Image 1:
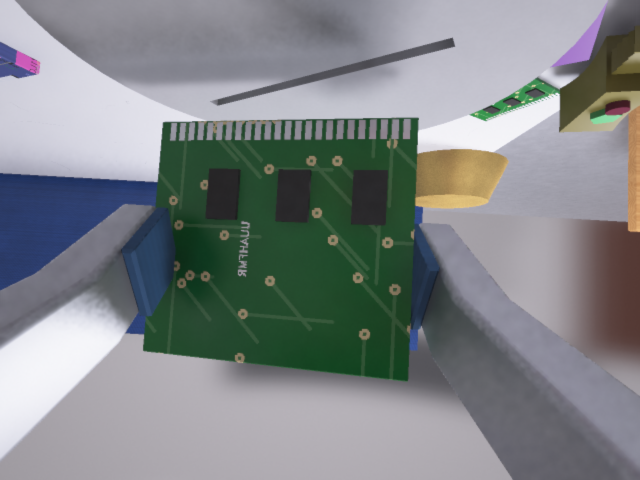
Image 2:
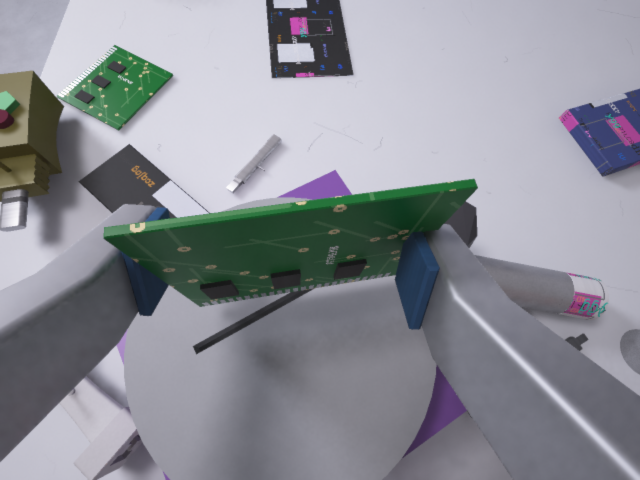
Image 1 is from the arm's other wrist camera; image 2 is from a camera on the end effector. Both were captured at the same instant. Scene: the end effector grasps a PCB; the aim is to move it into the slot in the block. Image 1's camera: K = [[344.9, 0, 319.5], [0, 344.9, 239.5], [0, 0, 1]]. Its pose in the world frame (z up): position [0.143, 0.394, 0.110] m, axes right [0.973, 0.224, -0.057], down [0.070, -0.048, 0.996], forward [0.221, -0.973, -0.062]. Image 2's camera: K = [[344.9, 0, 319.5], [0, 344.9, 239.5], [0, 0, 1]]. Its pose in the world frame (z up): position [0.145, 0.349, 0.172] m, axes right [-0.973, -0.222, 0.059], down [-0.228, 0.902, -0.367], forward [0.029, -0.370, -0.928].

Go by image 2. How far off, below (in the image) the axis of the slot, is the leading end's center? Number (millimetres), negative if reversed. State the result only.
-2.1
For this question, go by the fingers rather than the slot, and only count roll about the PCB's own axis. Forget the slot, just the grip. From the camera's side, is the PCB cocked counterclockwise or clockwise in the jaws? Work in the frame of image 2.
counterclockwise
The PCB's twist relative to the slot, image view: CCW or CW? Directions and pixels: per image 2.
CW
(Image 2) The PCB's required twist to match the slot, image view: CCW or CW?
CCW
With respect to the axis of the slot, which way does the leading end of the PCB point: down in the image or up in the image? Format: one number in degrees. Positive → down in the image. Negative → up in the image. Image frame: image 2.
0
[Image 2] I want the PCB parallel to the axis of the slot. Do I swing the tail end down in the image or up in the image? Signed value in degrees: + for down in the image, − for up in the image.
0
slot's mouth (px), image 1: (309, 79)
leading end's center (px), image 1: (283, 120)
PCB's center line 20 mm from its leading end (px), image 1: (276, 223)
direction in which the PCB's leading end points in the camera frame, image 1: [0.06, -1.00, 0.06]
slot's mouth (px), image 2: (282, 301)
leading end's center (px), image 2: (300, 287)
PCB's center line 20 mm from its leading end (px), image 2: (300, 264)
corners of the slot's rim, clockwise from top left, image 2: (192, 346), (358, 255), (362, 261), (196, 354)
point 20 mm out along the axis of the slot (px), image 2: (278, 283)
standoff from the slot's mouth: 7.5 mm
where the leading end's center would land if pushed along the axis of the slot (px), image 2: (300, 294)
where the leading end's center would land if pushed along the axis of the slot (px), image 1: (285, 83)
